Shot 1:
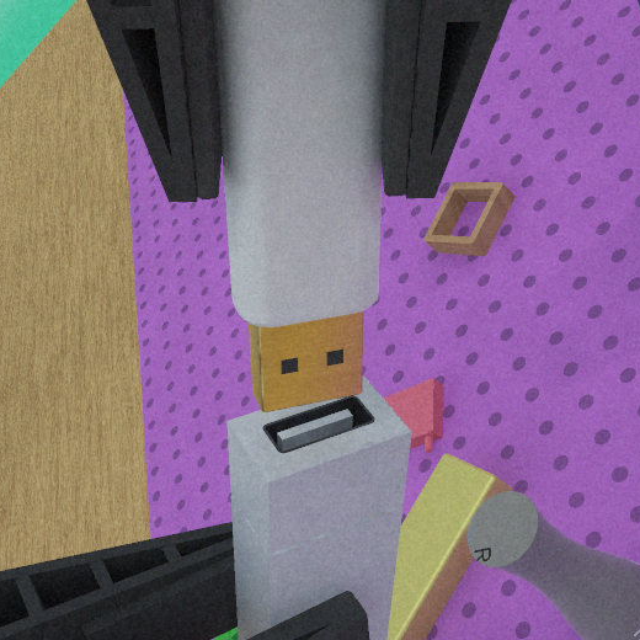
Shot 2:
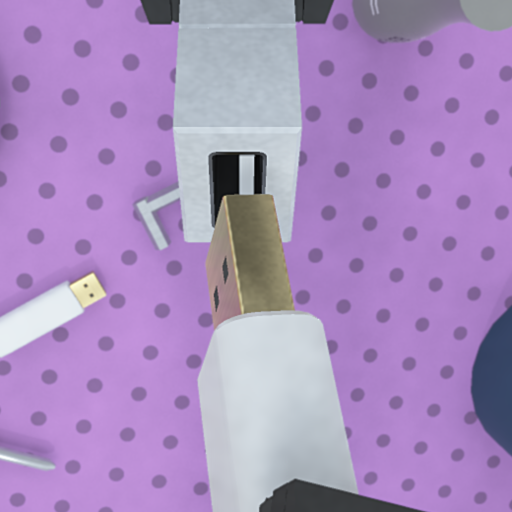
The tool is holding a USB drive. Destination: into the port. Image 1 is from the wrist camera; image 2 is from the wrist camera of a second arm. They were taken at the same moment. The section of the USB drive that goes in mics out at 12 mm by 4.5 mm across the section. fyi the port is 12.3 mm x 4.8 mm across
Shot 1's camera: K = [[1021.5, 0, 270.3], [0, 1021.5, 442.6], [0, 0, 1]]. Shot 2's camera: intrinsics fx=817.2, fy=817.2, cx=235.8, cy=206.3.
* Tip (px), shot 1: (307, 394)
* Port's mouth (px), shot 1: (319, 423)
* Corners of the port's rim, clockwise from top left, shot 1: (264, 427), (354, 396), (373, 420), (281, 452)
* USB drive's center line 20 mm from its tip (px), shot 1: (303, 233)
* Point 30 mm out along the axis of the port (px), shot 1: (326, 202)
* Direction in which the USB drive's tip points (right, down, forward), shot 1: [0.04, 0.81, 0.59]
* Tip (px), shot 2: (236, 229)
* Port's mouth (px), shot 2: (237, 192)
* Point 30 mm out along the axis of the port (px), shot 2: (238, 507)
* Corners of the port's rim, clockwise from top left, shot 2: (211, 154), (263, 154), (260, 226), (214, 227)
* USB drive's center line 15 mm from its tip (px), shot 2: (261, 382)
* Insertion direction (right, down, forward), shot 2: [0.00, -0.82, 0.57]
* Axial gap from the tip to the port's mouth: 5.4 mm
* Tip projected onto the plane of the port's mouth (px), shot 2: (236, 182)
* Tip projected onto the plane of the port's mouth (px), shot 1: (306, 428)
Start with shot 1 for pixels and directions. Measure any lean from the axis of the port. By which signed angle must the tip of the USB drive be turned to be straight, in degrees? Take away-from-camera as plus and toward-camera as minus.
+8°
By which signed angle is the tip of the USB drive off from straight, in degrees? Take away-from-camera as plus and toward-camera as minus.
-8°
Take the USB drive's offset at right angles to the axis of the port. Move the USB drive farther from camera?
Yes
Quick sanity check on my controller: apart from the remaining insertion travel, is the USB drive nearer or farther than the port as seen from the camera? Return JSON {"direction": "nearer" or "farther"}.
{"direction": "nearer"}
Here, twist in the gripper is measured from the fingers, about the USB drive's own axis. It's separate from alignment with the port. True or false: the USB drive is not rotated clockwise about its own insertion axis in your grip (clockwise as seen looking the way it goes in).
True
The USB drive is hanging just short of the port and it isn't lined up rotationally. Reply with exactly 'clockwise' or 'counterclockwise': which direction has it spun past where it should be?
clockwise
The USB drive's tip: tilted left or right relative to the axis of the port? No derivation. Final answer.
Right
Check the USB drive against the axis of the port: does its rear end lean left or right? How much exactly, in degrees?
2° left
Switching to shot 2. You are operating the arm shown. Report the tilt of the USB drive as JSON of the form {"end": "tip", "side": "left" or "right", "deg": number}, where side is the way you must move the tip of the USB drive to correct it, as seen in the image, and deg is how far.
{"end": "tip", "side": "right", "deg": 8}
